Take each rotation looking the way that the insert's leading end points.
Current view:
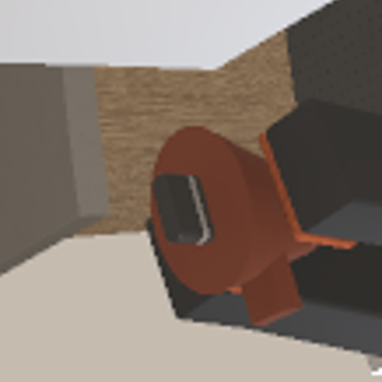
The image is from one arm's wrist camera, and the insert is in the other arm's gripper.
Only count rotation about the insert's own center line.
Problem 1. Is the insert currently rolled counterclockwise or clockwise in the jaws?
counterclockwise
